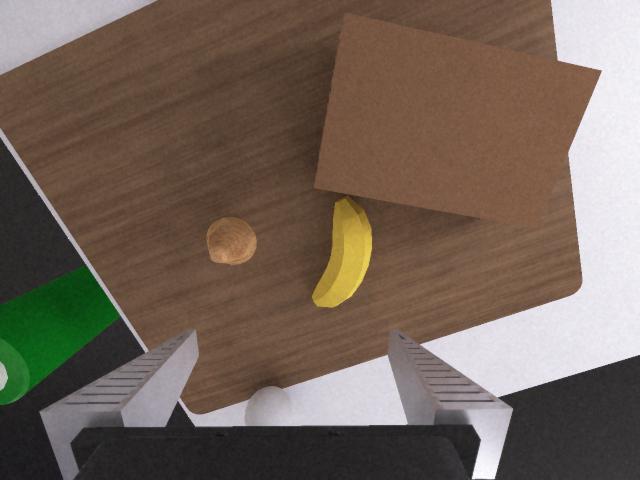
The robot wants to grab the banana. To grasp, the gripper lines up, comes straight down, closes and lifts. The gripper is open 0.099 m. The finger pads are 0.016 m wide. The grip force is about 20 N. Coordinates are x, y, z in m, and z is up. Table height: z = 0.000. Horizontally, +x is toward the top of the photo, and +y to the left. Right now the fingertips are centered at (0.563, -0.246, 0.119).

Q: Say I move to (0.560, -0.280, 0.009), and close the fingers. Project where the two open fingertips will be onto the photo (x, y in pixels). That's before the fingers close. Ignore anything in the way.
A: (285, 267) and (394, 268)

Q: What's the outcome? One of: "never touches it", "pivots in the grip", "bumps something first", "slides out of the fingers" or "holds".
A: holds
